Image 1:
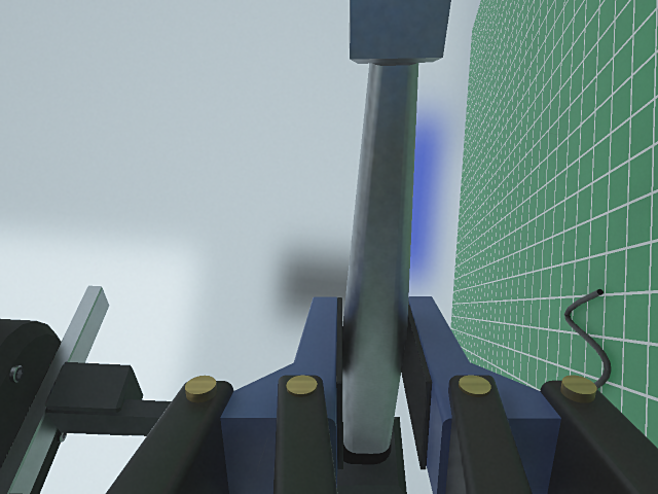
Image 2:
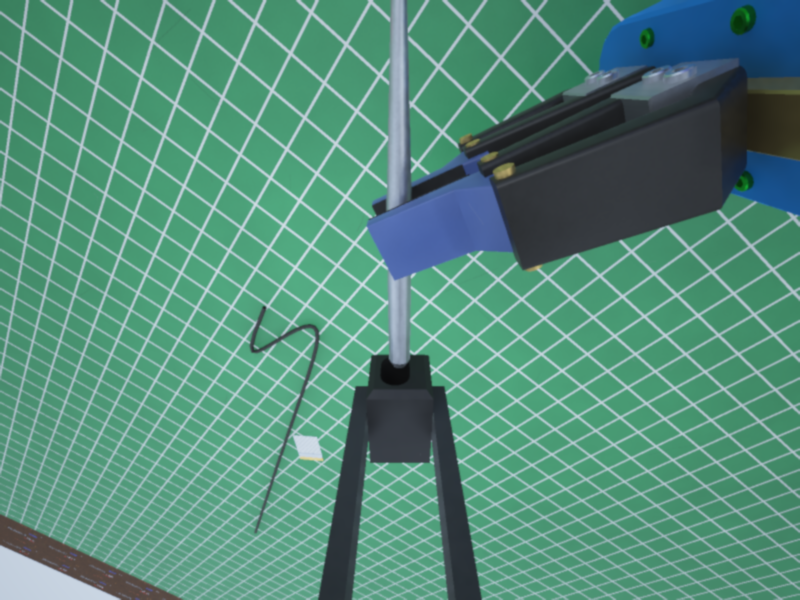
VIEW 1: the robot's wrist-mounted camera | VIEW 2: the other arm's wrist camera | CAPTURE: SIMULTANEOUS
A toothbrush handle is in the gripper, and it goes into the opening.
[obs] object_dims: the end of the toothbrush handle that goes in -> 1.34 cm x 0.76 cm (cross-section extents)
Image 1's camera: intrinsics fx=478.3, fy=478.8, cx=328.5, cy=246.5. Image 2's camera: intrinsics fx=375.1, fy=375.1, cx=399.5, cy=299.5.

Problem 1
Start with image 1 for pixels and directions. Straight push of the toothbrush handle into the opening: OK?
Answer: Not yet. Shift the toothbrush handle 2 mm away from the viewer. Then push it straight in.
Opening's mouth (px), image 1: [362, 445]
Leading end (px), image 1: [366, 445]
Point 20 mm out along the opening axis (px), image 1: [364, 414]
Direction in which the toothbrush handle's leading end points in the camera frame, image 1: [0.02, 0.71, 0.70]
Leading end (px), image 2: [399, 361]
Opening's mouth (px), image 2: [395, 370]
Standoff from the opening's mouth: 4 mm
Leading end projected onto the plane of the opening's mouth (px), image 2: [399, 368]
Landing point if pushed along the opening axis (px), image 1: [365, 450]
